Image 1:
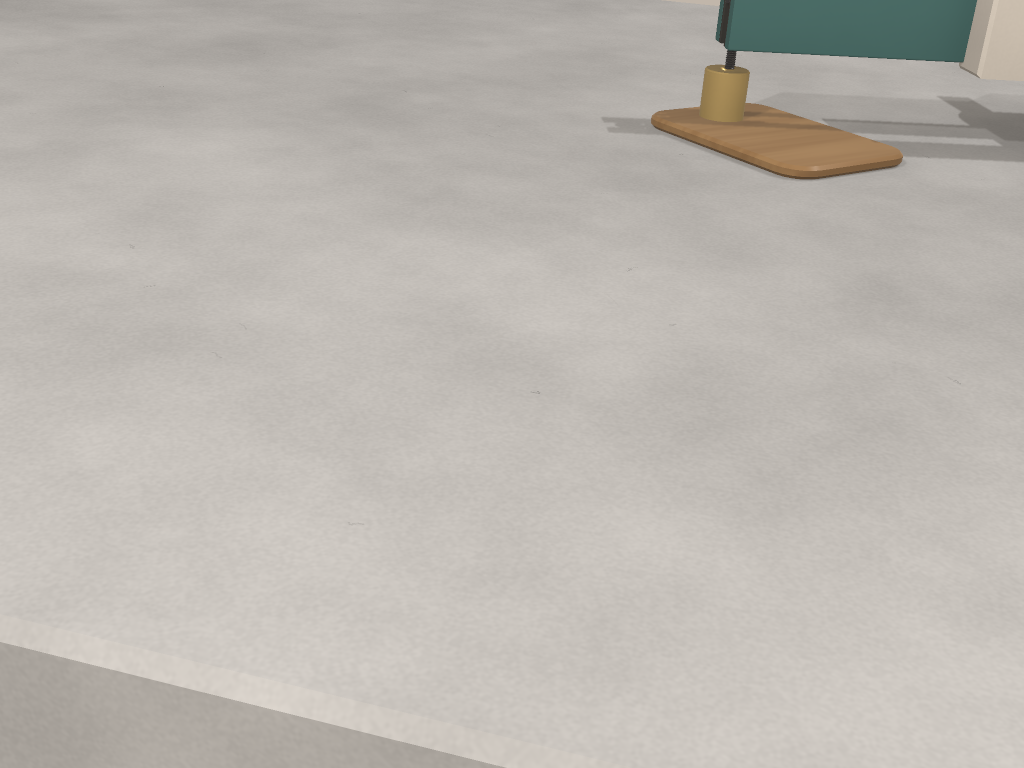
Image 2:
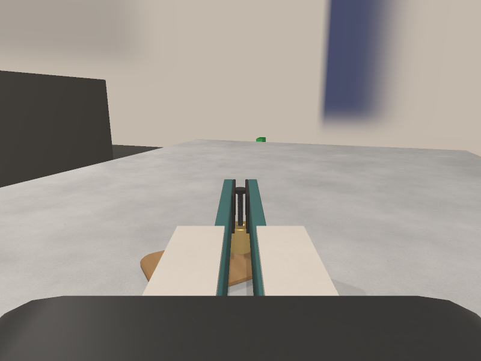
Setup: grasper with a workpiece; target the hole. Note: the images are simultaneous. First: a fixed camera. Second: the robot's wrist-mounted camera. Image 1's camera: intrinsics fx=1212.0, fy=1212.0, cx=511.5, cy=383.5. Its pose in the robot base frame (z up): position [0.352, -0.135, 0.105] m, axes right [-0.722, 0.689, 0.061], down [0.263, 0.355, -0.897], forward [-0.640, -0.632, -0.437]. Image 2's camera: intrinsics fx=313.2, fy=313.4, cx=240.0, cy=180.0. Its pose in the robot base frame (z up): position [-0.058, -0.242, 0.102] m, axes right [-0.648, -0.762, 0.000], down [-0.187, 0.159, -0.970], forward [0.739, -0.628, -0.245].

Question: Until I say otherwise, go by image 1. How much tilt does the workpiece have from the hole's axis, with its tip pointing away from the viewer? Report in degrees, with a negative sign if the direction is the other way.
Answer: 0
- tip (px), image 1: (729,68)
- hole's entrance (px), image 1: (727,69)
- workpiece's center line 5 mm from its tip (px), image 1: (731,50)
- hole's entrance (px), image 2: (240,225)
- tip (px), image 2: (240,225)
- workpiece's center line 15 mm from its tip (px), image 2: (240,198)
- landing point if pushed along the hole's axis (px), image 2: (240,225)
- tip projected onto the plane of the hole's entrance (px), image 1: (729,69)
